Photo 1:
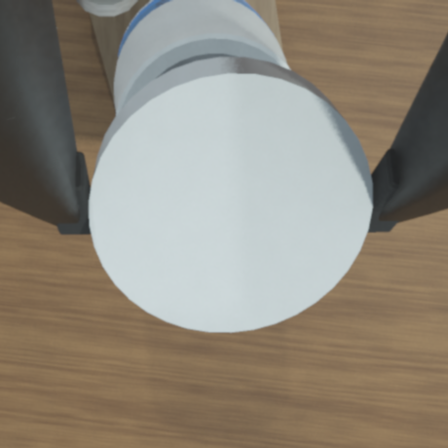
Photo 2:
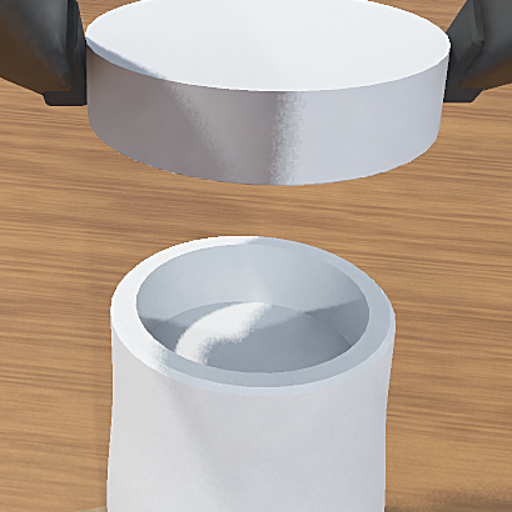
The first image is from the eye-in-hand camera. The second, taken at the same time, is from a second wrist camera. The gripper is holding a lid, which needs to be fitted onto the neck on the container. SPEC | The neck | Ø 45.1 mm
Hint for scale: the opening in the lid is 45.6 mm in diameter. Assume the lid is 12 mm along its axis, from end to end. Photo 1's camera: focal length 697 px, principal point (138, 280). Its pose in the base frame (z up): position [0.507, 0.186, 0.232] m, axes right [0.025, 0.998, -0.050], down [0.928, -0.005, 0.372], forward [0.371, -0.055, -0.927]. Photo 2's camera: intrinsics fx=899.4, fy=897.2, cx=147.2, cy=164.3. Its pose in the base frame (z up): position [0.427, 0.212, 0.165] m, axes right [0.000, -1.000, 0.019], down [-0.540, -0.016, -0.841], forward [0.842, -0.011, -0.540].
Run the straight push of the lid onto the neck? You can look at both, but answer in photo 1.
Yes. It's lined up and straight, so push it straight on.
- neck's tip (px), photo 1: (211, 135)
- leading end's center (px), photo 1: (223, 189)
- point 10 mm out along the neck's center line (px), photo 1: (214, 149)
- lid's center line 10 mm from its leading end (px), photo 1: (228, 211)
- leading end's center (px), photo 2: (259, 112)
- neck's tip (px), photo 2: (251, 301)
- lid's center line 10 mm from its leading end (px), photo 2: (262, 46)
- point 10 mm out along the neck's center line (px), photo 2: (253, 246)
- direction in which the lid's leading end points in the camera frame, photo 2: [0.01, 0.91, 0.41]
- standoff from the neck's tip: 32.4 mm
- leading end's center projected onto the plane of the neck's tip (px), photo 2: (252, 301)
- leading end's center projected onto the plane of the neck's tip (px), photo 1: (210, 135)
